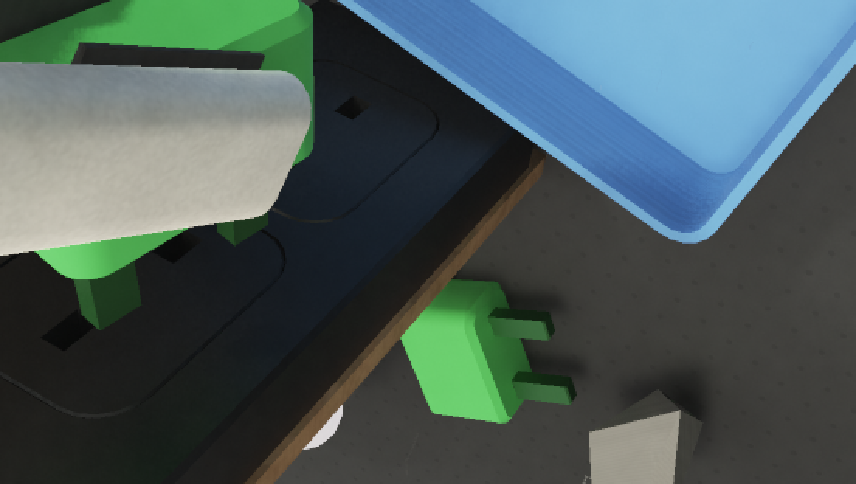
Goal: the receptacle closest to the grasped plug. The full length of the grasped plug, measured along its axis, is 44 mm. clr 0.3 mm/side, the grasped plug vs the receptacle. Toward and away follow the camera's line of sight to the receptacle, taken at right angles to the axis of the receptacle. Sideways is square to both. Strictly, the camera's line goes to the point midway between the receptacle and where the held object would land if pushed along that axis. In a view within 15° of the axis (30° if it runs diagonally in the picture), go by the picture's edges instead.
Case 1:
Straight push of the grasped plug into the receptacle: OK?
Not yet. Swing the grasped plug's back end 3° right, pivoting on its tip. Roll it 11° counterclockwise, as seen from its back end. Move the grasped plug 8 mm left and 12 mm away from the camera. Then guide it straight in.
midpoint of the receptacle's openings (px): (127, 285)
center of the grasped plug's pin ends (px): (181, 269)
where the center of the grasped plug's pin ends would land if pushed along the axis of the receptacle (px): (183, 336)
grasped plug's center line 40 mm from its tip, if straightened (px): (173, 50)
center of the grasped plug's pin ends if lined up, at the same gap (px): (121, 217)
